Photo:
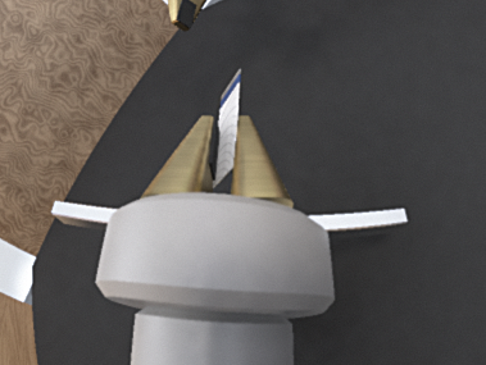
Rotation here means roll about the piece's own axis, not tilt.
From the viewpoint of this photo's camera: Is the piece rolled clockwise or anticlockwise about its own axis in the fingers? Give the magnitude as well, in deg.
Clockwise, 30°
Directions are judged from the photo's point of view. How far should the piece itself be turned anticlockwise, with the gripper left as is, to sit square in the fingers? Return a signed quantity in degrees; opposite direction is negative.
30
